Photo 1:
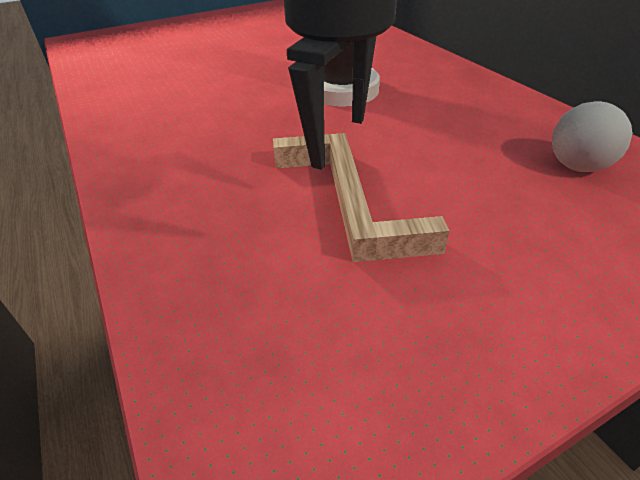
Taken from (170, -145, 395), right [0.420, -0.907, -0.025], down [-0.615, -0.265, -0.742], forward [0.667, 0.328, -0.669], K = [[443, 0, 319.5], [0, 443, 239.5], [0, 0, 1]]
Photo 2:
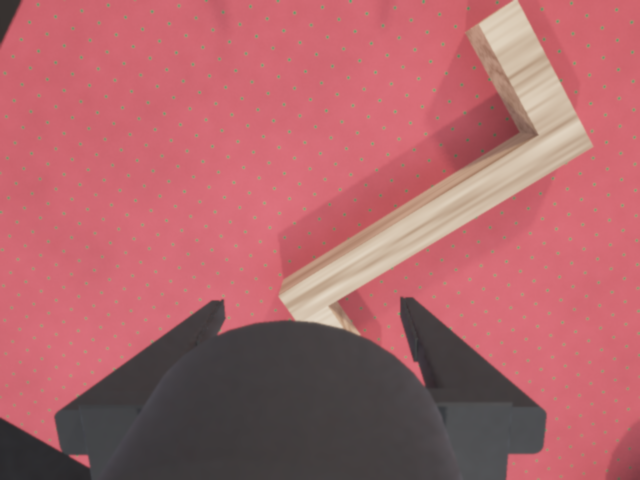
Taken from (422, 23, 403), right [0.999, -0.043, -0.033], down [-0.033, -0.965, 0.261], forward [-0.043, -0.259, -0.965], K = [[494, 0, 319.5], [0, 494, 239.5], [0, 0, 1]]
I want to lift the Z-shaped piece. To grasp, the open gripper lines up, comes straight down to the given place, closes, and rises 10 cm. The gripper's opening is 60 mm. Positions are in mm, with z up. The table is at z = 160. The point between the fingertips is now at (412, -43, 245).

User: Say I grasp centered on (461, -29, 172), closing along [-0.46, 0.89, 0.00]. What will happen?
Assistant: It's held firmly, and lifts cleanly.
